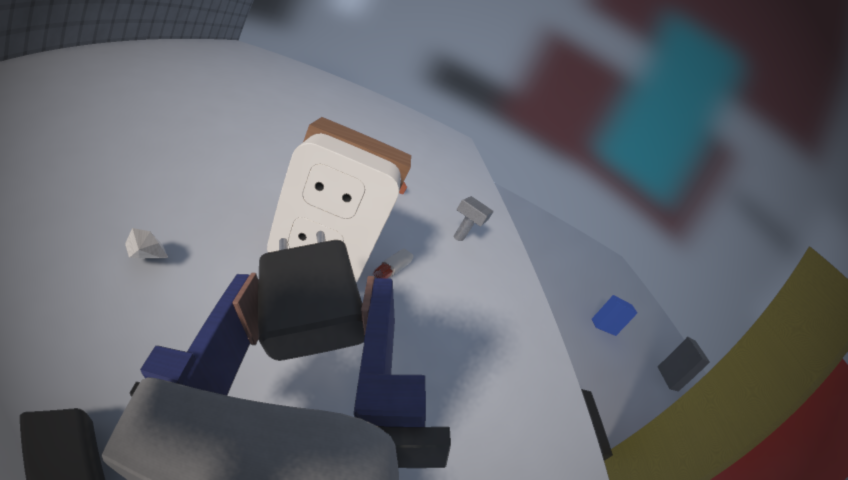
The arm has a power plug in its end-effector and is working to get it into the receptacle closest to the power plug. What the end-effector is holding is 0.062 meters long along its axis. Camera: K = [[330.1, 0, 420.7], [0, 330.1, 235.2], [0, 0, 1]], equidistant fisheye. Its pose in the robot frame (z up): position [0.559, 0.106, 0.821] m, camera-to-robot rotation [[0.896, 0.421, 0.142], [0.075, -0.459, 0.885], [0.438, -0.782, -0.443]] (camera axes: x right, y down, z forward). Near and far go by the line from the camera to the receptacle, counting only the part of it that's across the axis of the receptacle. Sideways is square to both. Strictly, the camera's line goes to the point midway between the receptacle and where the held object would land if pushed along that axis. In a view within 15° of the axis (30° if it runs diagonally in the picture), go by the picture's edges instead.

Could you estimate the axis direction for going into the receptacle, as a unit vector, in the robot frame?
[-0.10, 1.00, 0.00]
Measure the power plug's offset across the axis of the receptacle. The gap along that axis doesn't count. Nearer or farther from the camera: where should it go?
nearer
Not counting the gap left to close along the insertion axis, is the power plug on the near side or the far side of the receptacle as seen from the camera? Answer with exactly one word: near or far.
far
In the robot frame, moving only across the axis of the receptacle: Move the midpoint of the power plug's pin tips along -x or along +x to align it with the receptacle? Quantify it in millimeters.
3.0 mm +x
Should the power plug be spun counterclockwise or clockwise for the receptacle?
Clockwise
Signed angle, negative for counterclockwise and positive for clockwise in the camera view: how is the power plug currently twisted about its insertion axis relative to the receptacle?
-25°
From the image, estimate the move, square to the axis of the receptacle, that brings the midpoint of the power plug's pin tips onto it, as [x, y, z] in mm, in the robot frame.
[3.0, 0.3, 3.4]
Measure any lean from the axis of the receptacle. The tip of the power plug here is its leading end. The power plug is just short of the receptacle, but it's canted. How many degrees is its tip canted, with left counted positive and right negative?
+21°
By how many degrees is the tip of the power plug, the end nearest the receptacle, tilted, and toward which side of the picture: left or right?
21° to the left
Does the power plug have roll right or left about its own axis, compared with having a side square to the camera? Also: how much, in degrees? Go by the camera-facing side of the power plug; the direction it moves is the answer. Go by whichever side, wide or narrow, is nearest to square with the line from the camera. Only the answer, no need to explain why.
6° left
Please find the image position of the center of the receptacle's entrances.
(333, 192)
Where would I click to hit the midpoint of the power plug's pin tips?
(301, 237)
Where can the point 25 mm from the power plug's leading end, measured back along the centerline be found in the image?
(305, 271)
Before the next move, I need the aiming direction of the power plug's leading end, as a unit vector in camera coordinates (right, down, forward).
[-0.34, -0.60, 0.72]
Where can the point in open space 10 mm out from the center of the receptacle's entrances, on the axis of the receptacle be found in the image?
(329, 198)
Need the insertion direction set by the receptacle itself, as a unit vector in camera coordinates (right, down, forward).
[-0.01, -0.50, 0.87]
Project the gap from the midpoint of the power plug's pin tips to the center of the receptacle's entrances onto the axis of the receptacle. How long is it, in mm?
53.2 mm
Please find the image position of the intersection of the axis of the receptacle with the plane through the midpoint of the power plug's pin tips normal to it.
(308, 234)
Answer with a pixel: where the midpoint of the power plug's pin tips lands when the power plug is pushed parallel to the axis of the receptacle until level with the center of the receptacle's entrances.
(327, 194)
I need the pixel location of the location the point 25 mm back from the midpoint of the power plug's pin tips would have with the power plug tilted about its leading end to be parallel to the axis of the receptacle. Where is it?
(285, 266)
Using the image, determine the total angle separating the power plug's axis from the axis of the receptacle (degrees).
21
